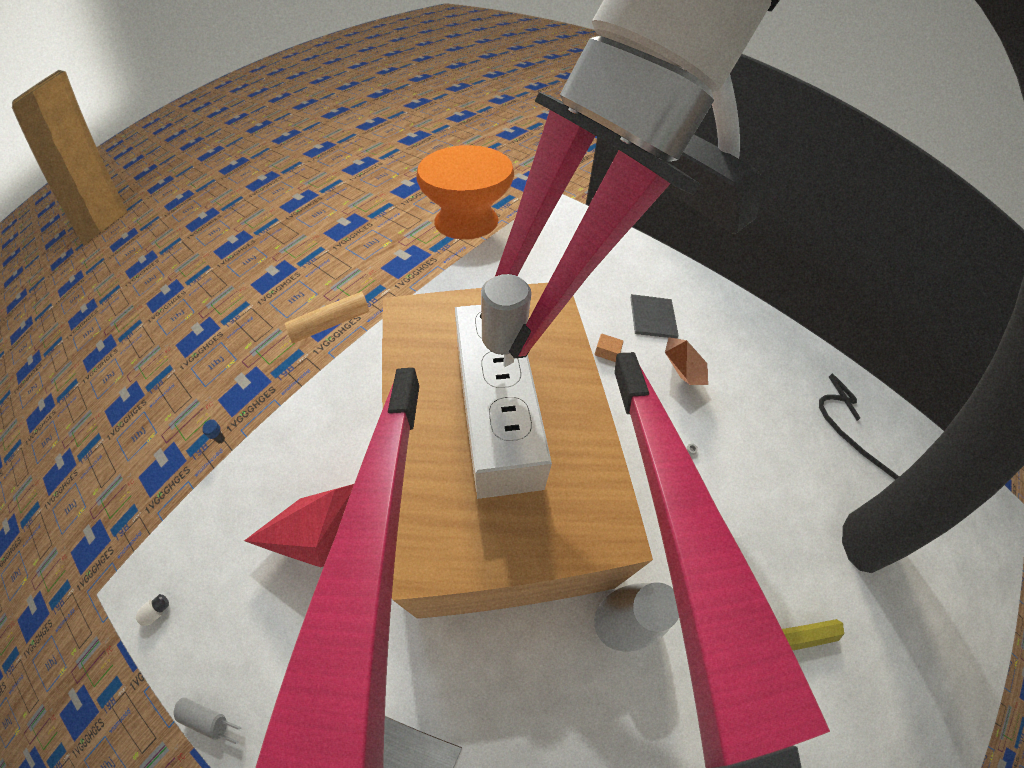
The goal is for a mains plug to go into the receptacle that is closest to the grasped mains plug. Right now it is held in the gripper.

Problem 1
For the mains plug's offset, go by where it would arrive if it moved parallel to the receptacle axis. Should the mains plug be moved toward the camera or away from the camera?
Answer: away from the camera

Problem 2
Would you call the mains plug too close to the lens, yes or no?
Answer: Yes

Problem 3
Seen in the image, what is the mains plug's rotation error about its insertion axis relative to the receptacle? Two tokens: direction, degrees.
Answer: anticlockwise 24.5

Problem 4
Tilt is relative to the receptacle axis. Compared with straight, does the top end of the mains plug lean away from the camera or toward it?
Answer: toward

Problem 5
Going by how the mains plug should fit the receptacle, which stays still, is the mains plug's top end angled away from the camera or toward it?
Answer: The top end is angled 2.9 degrees toward the camera.

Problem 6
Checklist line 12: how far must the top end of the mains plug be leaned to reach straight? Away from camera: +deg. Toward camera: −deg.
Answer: 2.9°
